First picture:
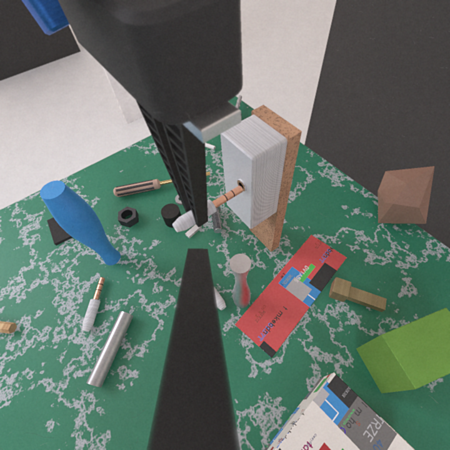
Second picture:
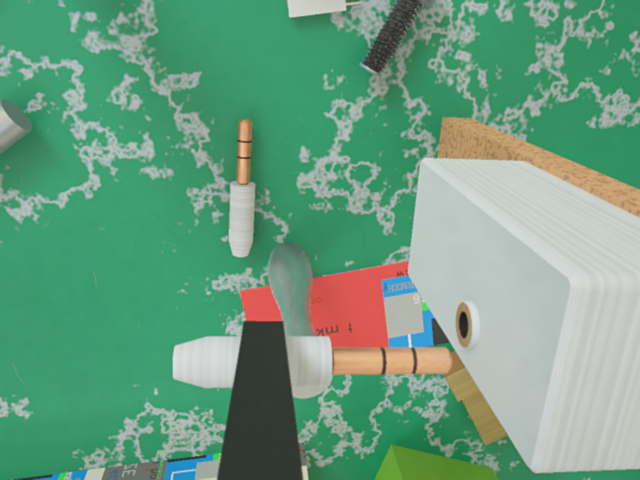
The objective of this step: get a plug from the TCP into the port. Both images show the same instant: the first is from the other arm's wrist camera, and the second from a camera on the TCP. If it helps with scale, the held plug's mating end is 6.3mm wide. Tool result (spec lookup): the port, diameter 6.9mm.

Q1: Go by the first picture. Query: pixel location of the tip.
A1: x=241, y=188

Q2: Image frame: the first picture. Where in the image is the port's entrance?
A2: x=241, y=185

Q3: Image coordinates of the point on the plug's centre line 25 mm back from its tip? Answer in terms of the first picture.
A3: x=217, y=202

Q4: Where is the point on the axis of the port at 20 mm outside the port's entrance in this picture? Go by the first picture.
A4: x=222, y=196

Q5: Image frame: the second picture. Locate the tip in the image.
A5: x=449, y=360

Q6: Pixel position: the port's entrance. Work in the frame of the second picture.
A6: x=463, y=324

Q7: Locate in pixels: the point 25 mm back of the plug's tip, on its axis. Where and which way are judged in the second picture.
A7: x=348, y=361

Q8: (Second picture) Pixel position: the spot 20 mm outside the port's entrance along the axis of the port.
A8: x=386, y=325

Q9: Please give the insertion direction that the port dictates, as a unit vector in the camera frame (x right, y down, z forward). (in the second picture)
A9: [0.99, 0.01, 0.13]

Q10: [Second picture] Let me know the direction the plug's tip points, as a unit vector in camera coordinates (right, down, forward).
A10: [0.99, 0.02, 0.14]

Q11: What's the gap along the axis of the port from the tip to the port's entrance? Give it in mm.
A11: 5 mm

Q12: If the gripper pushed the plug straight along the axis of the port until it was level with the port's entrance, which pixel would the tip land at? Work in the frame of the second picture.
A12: x=468, y=360

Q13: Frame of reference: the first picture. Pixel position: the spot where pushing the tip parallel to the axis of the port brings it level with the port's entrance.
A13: x=245, y=185

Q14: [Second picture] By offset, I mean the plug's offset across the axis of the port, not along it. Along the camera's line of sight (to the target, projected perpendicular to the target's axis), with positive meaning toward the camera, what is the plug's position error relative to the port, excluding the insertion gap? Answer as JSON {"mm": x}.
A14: {"mm": 2}

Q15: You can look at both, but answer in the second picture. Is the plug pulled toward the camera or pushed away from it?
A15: pulled

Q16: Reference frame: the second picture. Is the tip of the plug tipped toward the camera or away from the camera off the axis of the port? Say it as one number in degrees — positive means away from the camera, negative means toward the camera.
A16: 0.7
